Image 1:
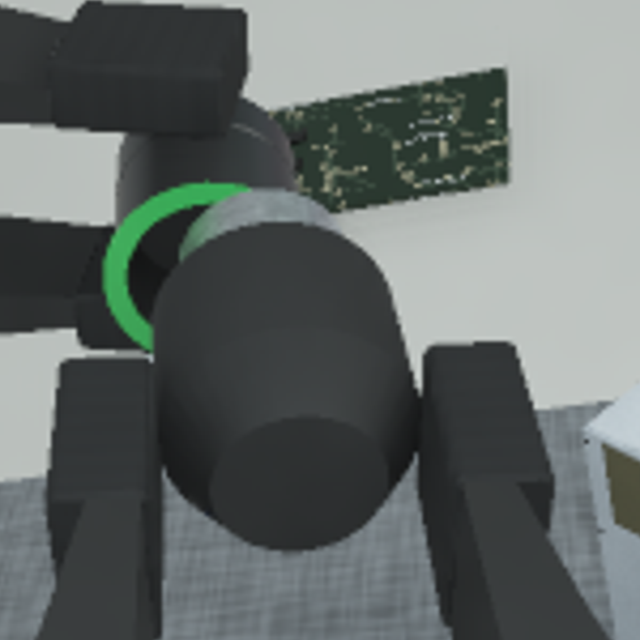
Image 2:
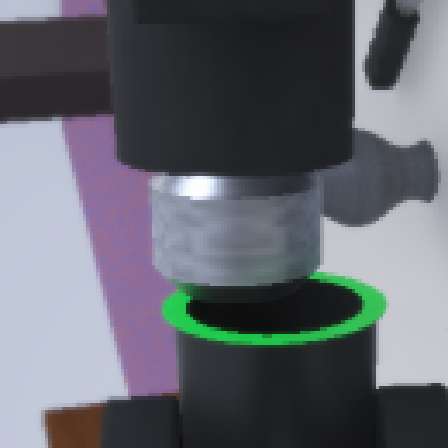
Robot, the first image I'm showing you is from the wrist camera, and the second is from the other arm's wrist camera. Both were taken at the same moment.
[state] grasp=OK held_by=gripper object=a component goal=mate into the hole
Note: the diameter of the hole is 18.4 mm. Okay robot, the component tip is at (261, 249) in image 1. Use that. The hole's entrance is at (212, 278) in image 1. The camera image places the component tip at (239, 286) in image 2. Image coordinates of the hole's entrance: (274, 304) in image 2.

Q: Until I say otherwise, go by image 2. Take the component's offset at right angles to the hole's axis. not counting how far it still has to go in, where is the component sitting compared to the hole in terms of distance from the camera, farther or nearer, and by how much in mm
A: farther, 5 mm
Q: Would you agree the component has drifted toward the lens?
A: No
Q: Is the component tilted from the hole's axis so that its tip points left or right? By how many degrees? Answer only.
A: Left, 1 degree
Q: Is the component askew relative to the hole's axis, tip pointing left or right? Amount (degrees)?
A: Left, 1 degree
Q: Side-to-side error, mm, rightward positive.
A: -4 mm
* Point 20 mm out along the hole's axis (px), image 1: (219, 390)
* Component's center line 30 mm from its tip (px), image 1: (290, 428)
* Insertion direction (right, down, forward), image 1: [-0.08, -0.64, 0.76]
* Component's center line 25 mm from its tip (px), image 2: (232, 40)
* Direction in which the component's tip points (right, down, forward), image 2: [0.00, 0.90, 0.43]
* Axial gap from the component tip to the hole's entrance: 0 mm
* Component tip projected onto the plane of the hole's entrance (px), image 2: (239, 289)
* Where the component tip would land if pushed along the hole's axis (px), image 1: (261, 247)
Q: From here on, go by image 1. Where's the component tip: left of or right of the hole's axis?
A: Right
